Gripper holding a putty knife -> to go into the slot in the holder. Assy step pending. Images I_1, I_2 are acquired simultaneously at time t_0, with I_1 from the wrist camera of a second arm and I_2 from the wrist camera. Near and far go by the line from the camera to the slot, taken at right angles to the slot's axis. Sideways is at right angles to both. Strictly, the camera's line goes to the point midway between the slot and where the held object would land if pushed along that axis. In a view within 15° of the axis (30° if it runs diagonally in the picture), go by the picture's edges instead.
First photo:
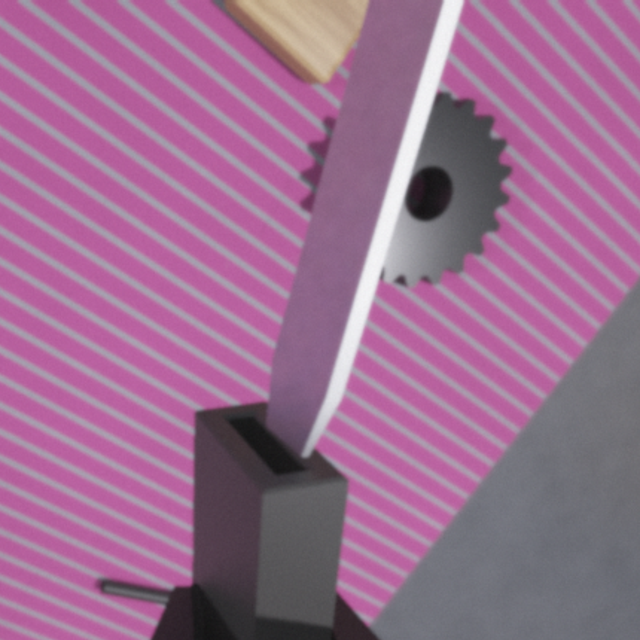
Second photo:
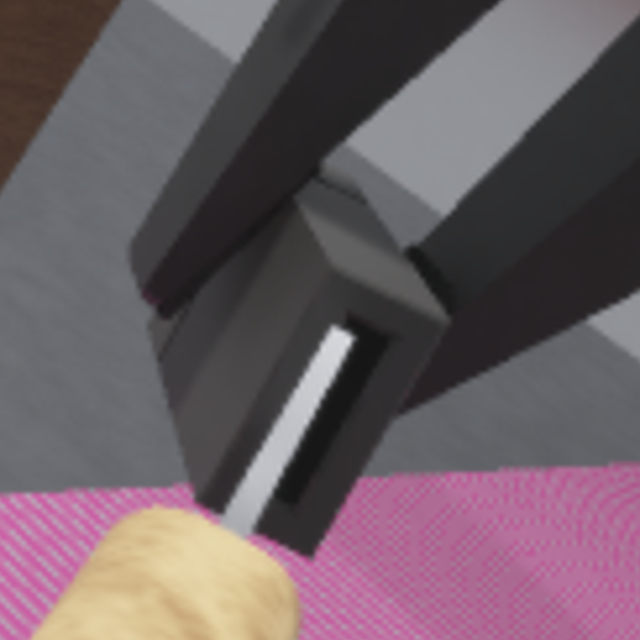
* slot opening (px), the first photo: (265, 440)
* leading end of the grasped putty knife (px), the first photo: (286, 440)
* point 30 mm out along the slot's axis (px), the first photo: (280, 186)
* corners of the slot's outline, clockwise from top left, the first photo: (226, 416), (254, 412), (309, 467), (278, 472)
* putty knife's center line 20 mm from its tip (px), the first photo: (332, 278)
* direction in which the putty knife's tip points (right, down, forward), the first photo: [-0.21, 0.92, 0.33]
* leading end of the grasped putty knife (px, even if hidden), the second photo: (312, 387)
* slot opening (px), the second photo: (322, 415)
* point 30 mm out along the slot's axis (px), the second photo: (378, 540)
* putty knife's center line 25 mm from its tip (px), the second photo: (271, 460)
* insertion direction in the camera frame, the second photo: [0.11, -0.25, 0.96]
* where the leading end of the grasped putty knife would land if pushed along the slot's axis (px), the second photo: (311, 386)
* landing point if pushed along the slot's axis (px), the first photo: (285, 444)
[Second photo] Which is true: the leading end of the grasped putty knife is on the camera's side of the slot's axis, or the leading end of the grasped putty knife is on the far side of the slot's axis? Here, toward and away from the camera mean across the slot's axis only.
camera's side
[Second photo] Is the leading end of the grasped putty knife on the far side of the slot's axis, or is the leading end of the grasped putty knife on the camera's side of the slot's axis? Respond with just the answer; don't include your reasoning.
camera's side
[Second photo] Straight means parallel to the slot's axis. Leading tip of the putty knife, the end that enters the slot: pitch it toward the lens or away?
Toward the lens
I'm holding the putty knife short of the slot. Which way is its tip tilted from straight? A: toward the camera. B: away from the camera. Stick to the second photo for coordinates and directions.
B
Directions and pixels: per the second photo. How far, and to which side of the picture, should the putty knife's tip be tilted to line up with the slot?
11° to the left
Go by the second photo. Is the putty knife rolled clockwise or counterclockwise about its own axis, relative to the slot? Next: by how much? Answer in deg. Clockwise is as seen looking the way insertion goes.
counterclockwise, 1°
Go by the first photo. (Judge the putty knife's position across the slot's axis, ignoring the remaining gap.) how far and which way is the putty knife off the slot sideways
2.5 mm right
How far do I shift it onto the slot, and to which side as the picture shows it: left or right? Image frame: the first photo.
2.5 mm to the left
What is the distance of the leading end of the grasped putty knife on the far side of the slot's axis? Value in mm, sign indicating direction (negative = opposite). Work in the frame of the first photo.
-0.8
